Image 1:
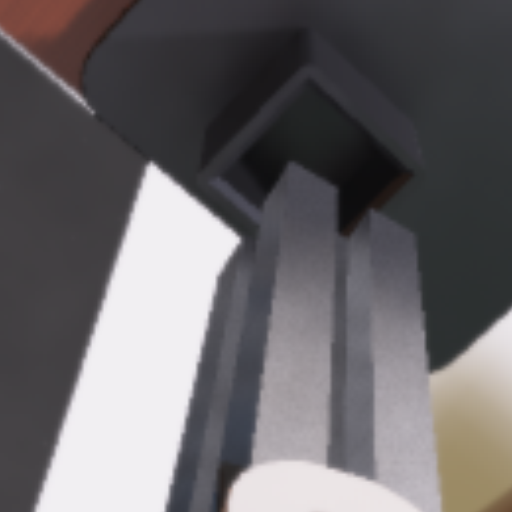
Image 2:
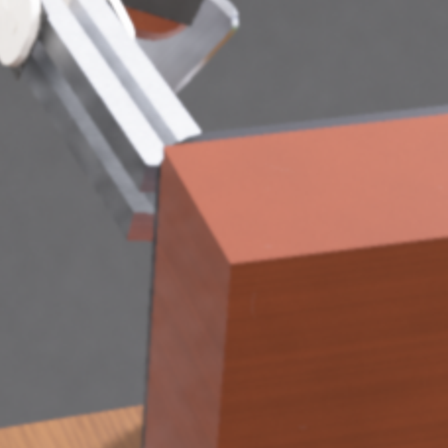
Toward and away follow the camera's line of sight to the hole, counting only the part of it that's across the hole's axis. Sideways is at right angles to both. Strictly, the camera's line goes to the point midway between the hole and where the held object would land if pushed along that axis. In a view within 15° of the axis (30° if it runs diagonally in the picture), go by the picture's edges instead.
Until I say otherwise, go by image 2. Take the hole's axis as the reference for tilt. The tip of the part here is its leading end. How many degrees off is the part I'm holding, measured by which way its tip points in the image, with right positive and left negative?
3°
